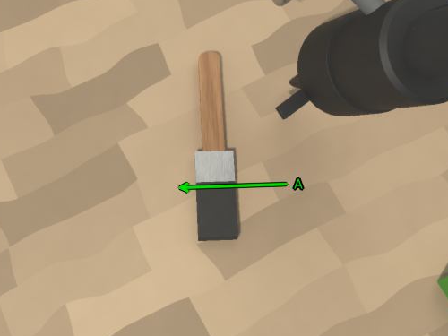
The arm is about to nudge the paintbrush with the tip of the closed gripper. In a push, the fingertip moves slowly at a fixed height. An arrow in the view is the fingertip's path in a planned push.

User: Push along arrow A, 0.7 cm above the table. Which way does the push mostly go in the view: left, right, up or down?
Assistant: left

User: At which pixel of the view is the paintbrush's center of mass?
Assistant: (213, 152)

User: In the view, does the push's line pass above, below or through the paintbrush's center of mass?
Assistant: Below it

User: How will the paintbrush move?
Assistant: It slides, and turns clockwise by about 30° (seen from above).
